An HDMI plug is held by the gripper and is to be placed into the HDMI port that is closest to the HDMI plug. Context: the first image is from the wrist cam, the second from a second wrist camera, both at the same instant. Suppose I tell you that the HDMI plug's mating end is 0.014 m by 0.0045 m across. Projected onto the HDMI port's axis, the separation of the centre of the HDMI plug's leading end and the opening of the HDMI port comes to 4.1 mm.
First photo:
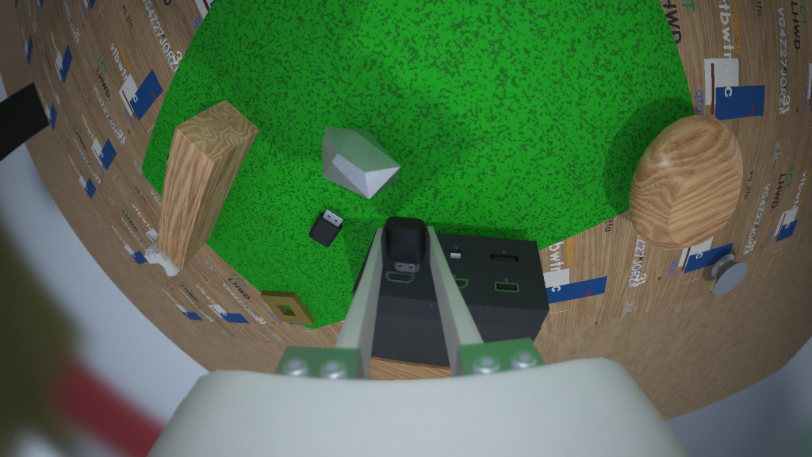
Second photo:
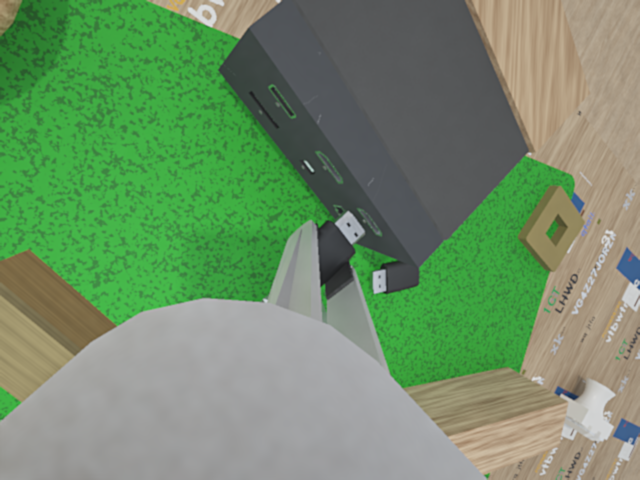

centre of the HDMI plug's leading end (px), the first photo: [406, 269]
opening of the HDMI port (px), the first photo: [399, 277]
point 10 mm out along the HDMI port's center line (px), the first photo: [398, 265]
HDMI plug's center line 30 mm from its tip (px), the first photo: [405, 227]
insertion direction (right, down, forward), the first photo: [0.04, 0.78, 0.63]
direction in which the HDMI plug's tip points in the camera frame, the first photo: [0.02, 0.79, 0.62]
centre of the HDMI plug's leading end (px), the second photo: [356, 222]
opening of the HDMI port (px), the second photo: [370, 222]
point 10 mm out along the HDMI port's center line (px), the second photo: [355, 238]
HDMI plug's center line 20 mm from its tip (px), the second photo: [324, 253]
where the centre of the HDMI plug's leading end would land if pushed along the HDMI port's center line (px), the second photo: [362, 215]
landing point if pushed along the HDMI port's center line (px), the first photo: [406, 273]
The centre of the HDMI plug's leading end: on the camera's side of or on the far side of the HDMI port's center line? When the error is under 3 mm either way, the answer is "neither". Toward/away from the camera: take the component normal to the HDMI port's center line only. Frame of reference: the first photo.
neither
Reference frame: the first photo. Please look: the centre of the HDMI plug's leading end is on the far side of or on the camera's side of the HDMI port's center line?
far side
